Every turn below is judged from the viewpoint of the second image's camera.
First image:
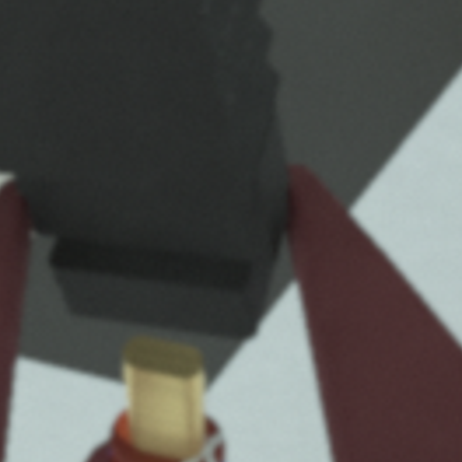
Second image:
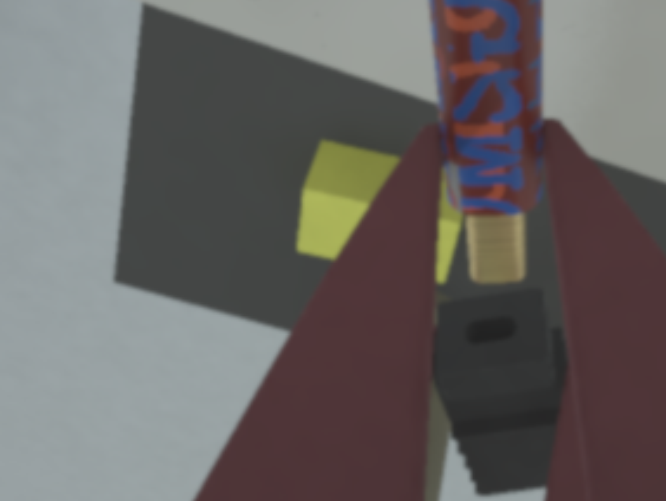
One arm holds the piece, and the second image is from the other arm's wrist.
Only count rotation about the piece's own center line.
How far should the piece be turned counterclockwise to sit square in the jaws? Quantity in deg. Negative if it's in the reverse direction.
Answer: -17
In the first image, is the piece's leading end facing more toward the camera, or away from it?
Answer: Away
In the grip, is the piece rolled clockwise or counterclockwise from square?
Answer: Counterclockwise
